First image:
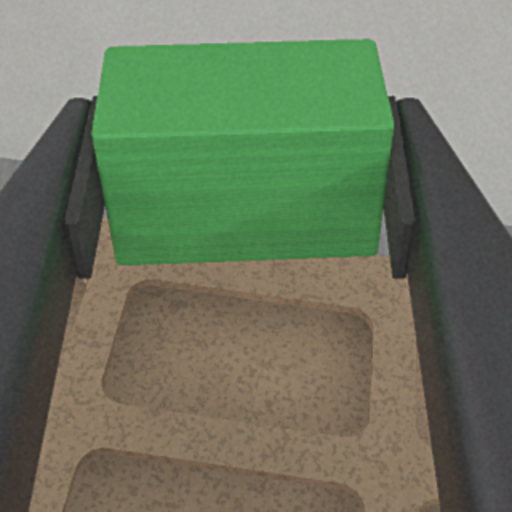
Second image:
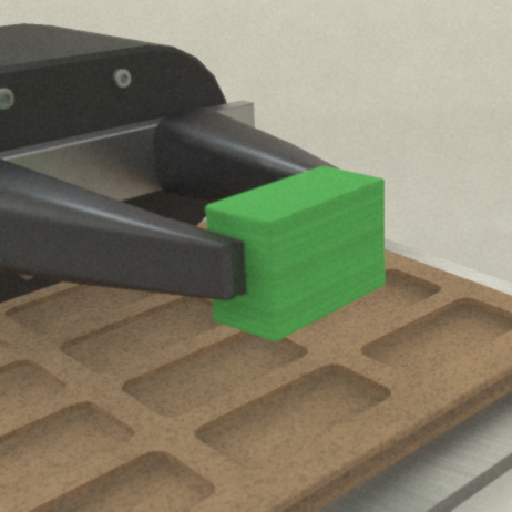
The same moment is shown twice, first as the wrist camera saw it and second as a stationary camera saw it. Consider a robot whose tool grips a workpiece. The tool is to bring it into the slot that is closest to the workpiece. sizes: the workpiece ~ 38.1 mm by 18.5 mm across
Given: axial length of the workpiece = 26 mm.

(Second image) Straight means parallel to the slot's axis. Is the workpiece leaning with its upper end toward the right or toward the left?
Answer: Its upper end is leaning toward the right.
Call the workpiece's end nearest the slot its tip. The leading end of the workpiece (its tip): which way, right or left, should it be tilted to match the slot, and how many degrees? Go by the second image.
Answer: Right, 3°
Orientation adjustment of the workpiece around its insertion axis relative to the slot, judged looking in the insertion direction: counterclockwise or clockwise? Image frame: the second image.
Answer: clockwise
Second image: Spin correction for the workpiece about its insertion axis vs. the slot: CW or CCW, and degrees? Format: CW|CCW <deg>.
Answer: CW 10
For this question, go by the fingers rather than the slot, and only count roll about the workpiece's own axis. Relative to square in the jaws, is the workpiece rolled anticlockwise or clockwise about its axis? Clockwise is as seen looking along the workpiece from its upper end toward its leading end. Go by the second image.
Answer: anticlockwise
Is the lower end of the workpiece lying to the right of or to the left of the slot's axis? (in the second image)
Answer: right
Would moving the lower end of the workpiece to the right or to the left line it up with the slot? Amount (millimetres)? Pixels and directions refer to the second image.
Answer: left, 4 mm
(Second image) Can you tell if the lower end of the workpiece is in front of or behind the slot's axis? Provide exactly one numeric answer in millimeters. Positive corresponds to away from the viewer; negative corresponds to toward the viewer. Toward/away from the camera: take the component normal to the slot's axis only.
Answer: -3
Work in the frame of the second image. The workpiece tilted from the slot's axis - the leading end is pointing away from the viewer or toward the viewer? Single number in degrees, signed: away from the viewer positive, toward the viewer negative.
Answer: -2
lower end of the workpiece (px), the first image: (246, 213)
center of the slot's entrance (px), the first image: (242, 352)
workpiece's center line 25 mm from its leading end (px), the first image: (242, 89)
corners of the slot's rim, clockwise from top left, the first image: (132, 276), (374, 310), (368, 440), (95, 400)
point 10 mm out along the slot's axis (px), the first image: (244, 318)
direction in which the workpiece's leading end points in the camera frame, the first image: [0.00, 0.76, 0.65]
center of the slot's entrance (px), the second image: (296, 412)
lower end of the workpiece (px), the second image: (303, 302)
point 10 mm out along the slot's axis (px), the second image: (292, 375)
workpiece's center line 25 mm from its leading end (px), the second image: (299, 196)
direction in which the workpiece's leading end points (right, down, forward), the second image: [-0.03, 0.94, 0.35]
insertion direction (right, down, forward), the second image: [0.02, 0.92, 0.39]
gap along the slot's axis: 30 mm
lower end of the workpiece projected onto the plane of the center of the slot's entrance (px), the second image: (313, 417)
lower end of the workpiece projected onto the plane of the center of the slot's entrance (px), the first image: (239, 327)
